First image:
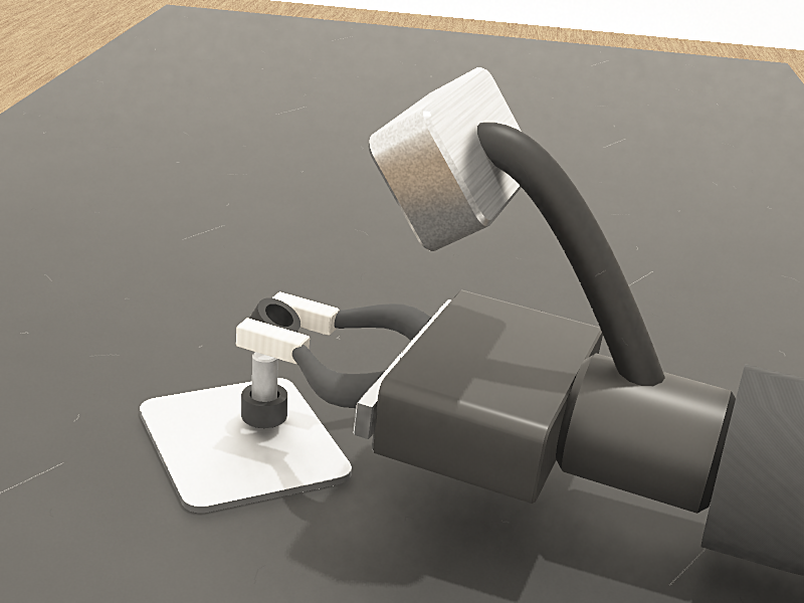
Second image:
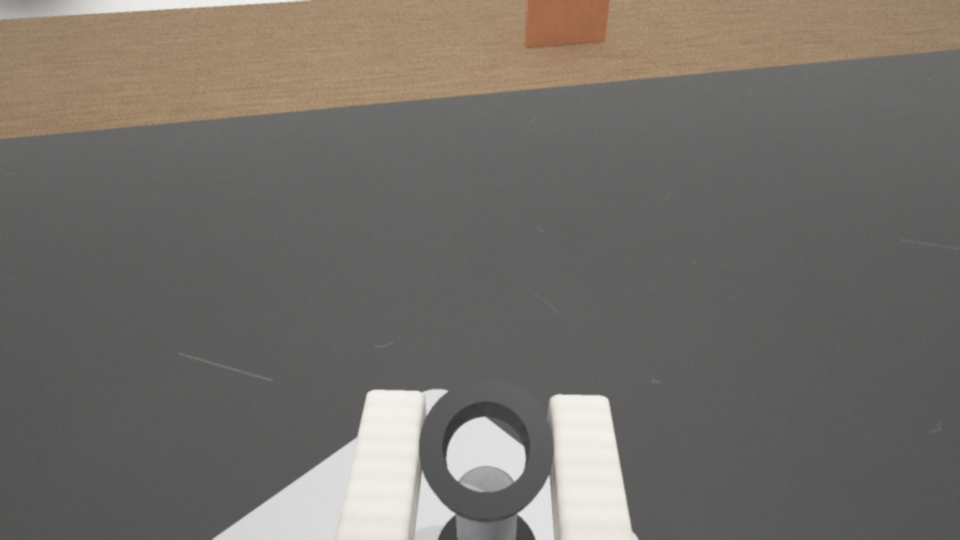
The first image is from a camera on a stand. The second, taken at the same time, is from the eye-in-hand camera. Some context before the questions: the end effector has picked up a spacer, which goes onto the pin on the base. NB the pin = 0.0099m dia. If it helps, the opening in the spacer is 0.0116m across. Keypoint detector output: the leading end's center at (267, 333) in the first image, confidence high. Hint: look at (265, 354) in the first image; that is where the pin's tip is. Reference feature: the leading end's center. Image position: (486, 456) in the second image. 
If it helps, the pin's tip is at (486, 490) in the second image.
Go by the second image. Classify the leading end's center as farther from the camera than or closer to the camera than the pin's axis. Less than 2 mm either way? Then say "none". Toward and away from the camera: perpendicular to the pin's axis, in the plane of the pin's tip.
none
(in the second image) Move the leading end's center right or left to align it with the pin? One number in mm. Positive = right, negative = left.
0
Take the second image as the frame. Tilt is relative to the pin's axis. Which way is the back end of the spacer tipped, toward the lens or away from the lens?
Toward the lens
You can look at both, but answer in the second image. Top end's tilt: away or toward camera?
toward
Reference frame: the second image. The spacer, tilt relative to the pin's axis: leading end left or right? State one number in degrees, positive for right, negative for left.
0
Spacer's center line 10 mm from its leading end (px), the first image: (279, 315)
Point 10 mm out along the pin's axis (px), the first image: (265, 331)
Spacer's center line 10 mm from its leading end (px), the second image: (486, 445)
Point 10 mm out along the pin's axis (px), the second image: (485, 449)
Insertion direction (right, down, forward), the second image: [0.01, 0.81, 0.58]
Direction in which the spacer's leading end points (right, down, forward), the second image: [0.01, 0.43, 0.90]
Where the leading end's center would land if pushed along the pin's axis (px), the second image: (486, 493)
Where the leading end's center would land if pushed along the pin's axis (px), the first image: (266, 354)
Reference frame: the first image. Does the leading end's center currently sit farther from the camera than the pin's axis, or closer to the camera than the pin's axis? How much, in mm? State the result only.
0 mm
